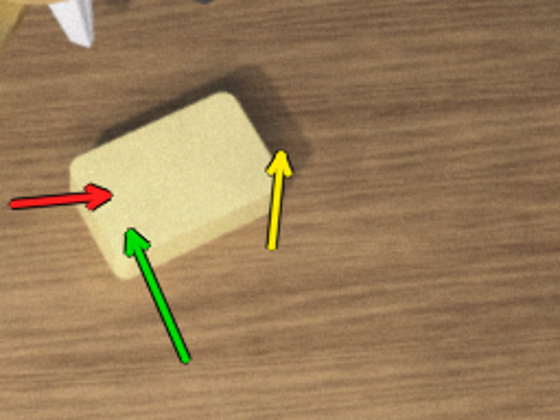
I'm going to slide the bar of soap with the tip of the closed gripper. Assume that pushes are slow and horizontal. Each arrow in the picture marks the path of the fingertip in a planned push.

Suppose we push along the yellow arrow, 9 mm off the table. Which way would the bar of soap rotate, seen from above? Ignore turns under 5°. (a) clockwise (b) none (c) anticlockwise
c
